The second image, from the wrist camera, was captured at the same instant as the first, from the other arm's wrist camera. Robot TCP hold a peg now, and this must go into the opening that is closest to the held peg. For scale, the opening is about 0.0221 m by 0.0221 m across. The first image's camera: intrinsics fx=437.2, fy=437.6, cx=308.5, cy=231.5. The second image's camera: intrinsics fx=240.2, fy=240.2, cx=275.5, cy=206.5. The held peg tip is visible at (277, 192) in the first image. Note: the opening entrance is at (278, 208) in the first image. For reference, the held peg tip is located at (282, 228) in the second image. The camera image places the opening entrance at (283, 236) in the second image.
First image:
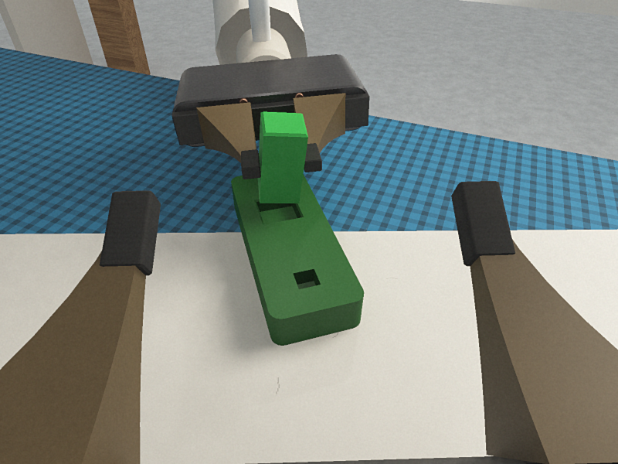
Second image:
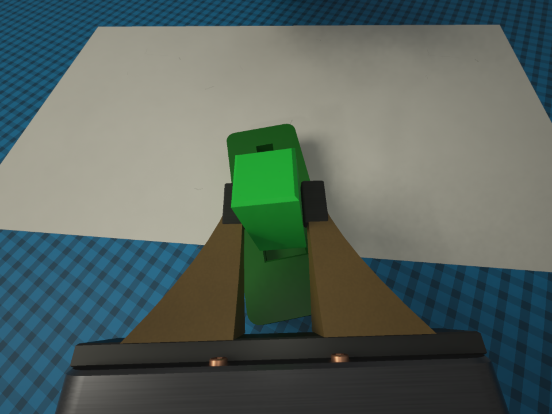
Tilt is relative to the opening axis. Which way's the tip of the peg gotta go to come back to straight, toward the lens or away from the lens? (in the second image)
Away
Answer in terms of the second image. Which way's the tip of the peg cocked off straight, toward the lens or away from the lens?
Toward
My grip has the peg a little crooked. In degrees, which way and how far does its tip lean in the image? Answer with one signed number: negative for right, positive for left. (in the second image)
-6°
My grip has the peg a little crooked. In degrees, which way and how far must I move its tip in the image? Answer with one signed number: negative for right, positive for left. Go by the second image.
6°
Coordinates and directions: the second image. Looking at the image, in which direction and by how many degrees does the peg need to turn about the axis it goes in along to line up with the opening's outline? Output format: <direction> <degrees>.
counterclockwise 9
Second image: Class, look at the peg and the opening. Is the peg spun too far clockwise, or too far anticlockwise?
clockwise
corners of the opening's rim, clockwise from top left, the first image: (256, 200), (291, 194), (301, 216), (264, 223)
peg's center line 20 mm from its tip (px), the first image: (280, 163)
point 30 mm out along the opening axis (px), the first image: (276, 164)
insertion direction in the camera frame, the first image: [0.00, 0.75, 0.66]
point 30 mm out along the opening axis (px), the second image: (281, 213)
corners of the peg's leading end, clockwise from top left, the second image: (263, 213), (300, 209), (303, 246), (262, 249)
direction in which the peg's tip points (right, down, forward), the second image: [0.16, 0.48, 0.86]
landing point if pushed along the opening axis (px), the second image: (283, 236)
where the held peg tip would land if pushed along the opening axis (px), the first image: (278, 208)
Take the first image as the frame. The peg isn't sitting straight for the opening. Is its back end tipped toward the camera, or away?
Toward
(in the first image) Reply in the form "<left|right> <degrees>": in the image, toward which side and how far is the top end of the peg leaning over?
right 6
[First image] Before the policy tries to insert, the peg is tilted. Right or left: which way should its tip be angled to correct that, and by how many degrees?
Right, 6 degrees
